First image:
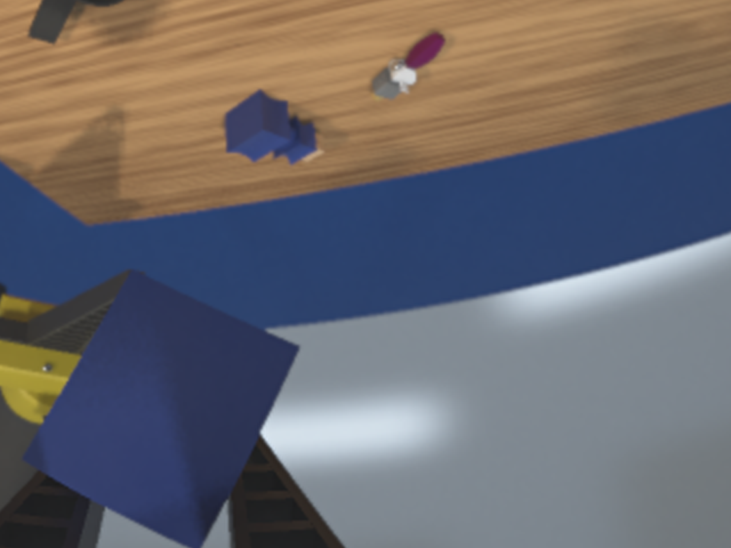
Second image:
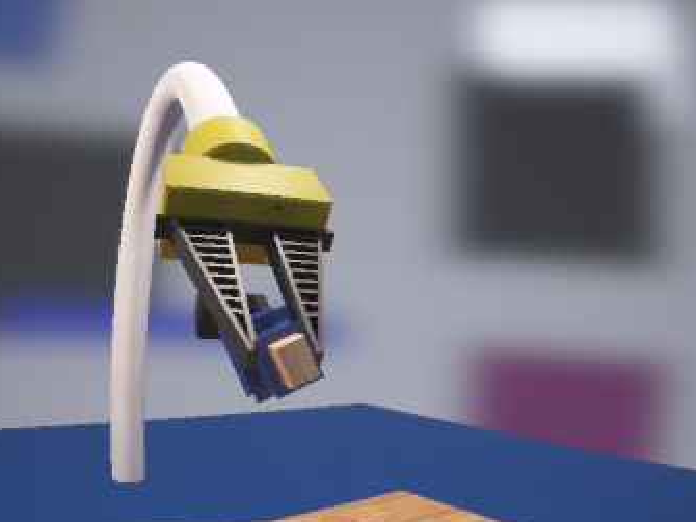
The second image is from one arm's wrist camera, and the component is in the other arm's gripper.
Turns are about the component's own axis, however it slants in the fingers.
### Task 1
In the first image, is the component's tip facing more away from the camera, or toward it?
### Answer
Away
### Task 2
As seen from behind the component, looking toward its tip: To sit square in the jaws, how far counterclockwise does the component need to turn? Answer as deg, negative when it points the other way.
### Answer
+27
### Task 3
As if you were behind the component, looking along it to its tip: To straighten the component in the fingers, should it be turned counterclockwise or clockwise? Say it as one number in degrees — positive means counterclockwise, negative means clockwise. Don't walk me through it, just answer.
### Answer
+27
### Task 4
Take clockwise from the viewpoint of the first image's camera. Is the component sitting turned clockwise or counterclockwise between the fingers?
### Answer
Clockwise
